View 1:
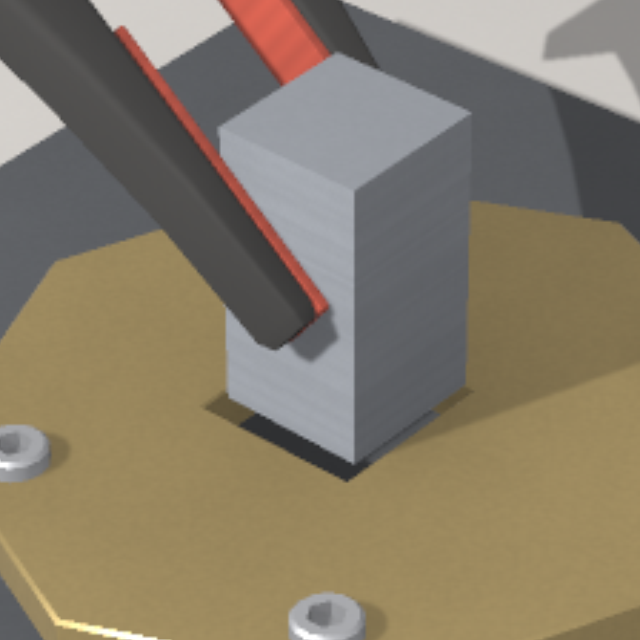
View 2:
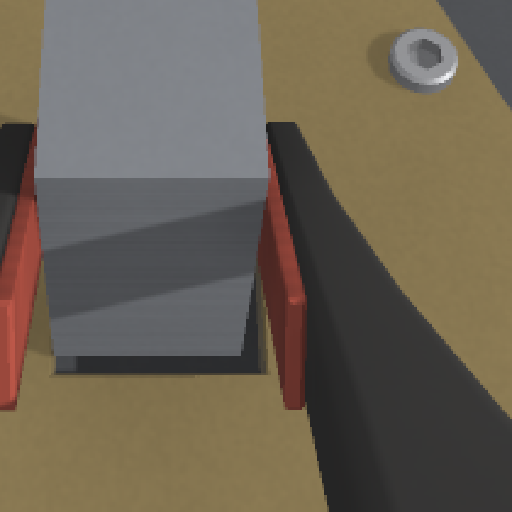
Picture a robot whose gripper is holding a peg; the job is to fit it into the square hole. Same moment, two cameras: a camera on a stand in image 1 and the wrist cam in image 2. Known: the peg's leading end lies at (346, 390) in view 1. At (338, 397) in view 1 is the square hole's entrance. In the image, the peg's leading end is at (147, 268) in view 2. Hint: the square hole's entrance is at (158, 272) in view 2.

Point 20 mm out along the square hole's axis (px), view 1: (333, 219)
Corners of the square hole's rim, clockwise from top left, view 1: (202, 406), (329, 319), (474, 388), (347, 480)
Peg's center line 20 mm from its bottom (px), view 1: (345, 214)
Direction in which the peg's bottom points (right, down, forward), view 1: [0.08, 0.74, 0.67]
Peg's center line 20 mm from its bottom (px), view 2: (150, 152)
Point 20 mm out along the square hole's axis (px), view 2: (162, 161)
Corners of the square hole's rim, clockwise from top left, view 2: (60, 180), (255, 180), (266, 373), (51, 373)
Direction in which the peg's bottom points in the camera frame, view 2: [-0.02, 0.65, 0.76]
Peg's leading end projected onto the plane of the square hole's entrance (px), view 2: (147, 270)
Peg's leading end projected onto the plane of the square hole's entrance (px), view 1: (346, 393)

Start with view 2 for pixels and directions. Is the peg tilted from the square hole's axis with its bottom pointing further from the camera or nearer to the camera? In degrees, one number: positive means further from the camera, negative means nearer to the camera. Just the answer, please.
-1.3

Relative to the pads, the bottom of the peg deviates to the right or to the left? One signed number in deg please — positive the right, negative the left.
-0.7
